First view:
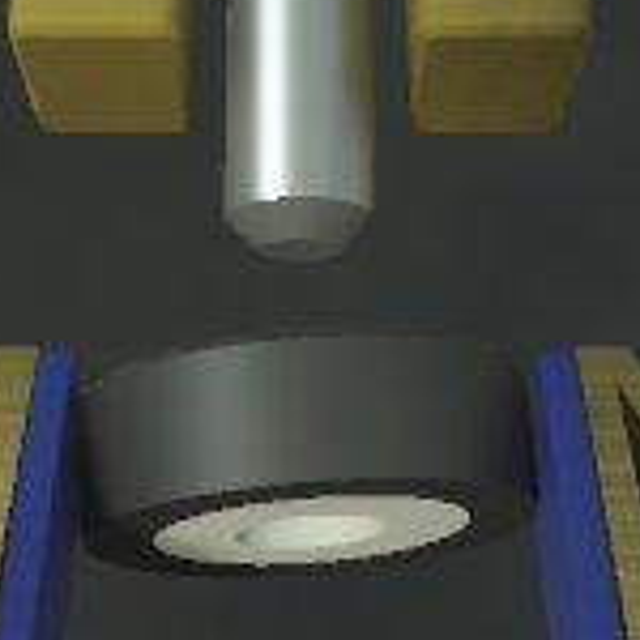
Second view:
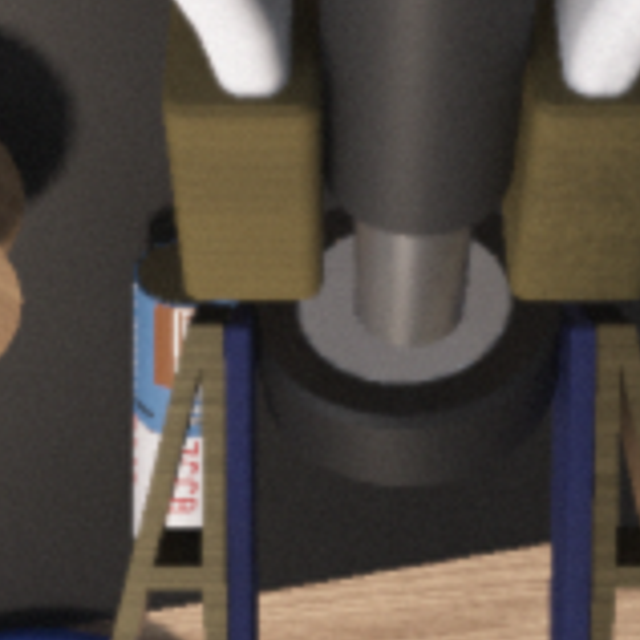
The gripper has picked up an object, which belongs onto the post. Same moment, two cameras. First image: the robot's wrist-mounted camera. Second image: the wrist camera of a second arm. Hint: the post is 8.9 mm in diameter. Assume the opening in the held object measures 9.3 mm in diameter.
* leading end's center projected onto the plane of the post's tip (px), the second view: [406, 248]
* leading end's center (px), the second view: [404, 298]
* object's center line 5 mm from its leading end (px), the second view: [406, 334]
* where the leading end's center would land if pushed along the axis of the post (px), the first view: [300, 281]
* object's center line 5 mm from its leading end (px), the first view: [306, 468]
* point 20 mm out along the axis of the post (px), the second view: [401, 448]

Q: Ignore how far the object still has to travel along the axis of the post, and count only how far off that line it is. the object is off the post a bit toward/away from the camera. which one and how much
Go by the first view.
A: away, 7 mm

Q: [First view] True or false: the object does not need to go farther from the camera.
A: True
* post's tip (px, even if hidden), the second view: [408, 317]
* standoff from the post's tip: 7 mm
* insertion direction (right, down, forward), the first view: [0.00, -0.91, 0.42]
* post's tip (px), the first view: [300, 250]
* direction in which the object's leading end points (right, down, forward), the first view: [-0.08, -0.88, 0.48]

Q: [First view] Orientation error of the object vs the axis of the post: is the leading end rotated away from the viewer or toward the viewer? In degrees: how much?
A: away, 4°

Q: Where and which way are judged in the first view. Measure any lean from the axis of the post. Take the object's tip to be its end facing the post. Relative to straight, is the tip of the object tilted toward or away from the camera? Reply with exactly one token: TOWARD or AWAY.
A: AWAY
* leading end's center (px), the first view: [300, 389]

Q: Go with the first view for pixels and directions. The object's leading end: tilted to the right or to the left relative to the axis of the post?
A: left

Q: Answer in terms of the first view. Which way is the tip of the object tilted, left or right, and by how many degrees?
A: Left, 4 degrees
